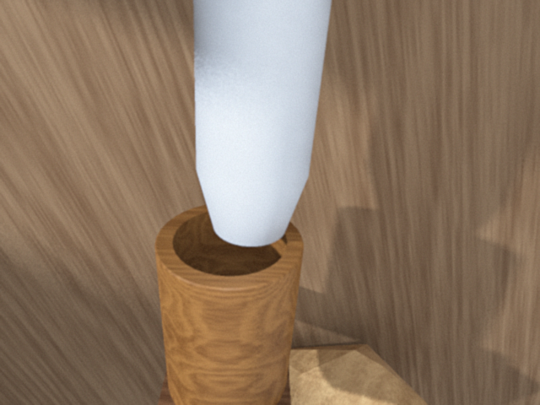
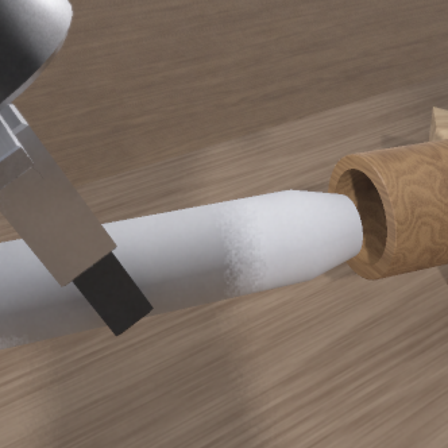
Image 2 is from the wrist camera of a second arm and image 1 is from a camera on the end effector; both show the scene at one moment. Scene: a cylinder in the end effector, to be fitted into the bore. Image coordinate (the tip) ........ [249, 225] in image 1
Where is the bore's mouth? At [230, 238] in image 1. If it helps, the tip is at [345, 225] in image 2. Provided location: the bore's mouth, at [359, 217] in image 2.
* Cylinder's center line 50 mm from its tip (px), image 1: [259, 52]
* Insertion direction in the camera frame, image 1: [-0.06, 0.86, 0.50]
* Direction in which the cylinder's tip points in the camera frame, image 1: [-0.07, 0.87, 0.49]
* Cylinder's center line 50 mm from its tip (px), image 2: [211, 252]
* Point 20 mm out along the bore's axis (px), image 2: [306, 227]
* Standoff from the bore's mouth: 2 mm
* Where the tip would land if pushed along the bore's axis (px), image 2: [349, 224]
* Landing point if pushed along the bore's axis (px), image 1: [249, 229]

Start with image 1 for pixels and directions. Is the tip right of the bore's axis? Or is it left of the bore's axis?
Right

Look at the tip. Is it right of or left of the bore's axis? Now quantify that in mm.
Right, 6 mm

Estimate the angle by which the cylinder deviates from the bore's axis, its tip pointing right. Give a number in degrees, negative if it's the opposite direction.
-1

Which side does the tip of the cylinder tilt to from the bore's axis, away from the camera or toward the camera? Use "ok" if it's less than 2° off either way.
ok

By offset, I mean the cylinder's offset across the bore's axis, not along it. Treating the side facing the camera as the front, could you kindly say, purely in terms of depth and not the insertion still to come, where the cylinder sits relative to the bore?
Behind it

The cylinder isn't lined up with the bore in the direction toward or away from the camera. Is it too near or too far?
Too far
